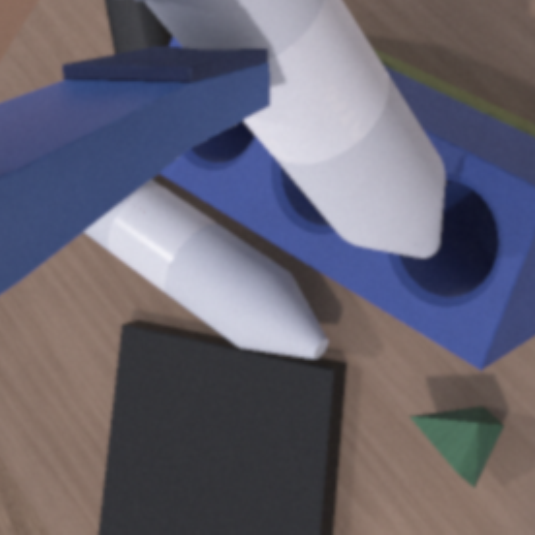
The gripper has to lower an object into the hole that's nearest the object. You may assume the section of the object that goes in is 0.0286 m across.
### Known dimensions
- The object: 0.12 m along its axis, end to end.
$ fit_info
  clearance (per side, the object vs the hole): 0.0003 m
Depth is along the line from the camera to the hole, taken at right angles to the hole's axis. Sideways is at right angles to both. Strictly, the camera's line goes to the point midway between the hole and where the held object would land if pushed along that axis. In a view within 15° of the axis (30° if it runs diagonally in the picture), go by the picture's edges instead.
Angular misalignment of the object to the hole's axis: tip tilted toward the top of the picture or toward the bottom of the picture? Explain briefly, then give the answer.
Tip at x=426, y=244
50 mm back along its center line: x=343, y=130
If it were straight, that would be at x=314, y=277
The difference has a component of 134.7 px toward the top of the picture
At about 4.93 px/mm, that's 134.7 / 4.93 = 27.3 mm
Its rear end leans asin(27.3 / 50) = 33° that way, so its tip points toward the bottom of the picture
=> down
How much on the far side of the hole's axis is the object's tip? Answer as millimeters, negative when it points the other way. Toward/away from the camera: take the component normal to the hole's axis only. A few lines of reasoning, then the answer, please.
Tip at x=426, y=244, hole at x=443, y=239
Gap along the axis ≈ 7.3 mm
Pushed straight in, it lands at x=438, y=240
Its miss has a component of 4.5 px to the far side
Scale that way ≈ 3.53 px/mm
Offset = 4.5 / 3.53 = 1.3 mm
=> 1.3
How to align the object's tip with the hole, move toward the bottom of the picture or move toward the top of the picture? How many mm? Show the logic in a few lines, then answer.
Tip at x=426, y=244, hole at x=443, y=239
Gap along the axis ≈ 7.3 mm
Pushed straight in, it lands at x=438, y=240
Its miss has a component of 0.4 px toward the bottom of the picture
Scale that way ≈ 4.07 px/mm
Offset = 0.4 / 4.07 = 0.1 mm
=> 0.1 mm up
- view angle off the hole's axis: 26°
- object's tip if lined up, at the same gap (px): x=430, y=242
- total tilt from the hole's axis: 35°
